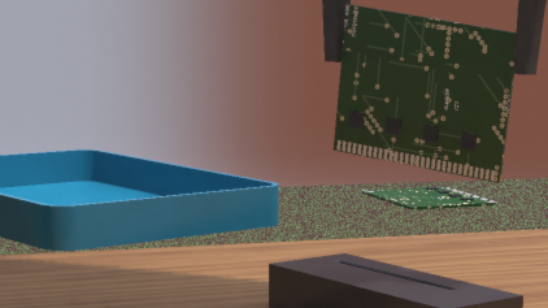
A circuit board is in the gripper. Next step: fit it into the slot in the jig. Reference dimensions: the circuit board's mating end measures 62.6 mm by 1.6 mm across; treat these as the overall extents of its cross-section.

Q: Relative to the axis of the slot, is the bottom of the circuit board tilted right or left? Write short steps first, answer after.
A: Bottom at (415, 166)
50 mm back along its center line: (431, 23)
If it were straight, that would be at (417, 21)
The difference has a component of 13.1 px right
At about 2.93 px/mm, that's 13.1 / 2.93 = 4.5 mm
Its rear end leans asin(4.5 / 50) = 5° that way, so its bottom points left
So: Left
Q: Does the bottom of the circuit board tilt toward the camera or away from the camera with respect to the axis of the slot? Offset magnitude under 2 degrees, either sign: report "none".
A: Away
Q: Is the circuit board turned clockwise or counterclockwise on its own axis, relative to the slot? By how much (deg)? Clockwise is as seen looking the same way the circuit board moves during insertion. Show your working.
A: Across its bottom, its midline runs from (336, 150) to (497, 182)
Matched to the slot, that would run from (361, 145) to (473, 188)
So it's rolled about 28° counterclockwise
So: Counterclockwise, 28 degrees
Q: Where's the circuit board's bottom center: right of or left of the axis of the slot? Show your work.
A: Bottom at (415, 166), slot at (393, 274)
Gap along the axis ≈ 37.6 mm
Pushed straight in, it lands at (414, 271)
Its miss has a component of 21.0 px right
Scale that way ≈ 2.84 px/mm
Offset = 21.0 / 2.84 = 7.4 mm
So: Right
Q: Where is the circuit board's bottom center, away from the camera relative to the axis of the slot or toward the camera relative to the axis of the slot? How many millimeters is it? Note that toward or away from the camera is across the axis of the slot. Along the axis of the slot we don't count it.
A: Unclear from this view: probably between 3.0 mm away and 13.0 mm away. A closer look or another angle would help.
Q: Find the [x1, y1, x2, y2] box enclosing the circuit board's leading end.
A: [335, 150, 497, 182]
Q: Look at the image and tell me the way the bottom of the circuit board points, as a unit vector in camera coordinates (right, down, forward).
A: [-0.13, 0.95, 0.29]
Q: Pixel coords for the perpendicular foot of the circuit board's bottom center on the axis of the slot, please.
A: (394, 167)
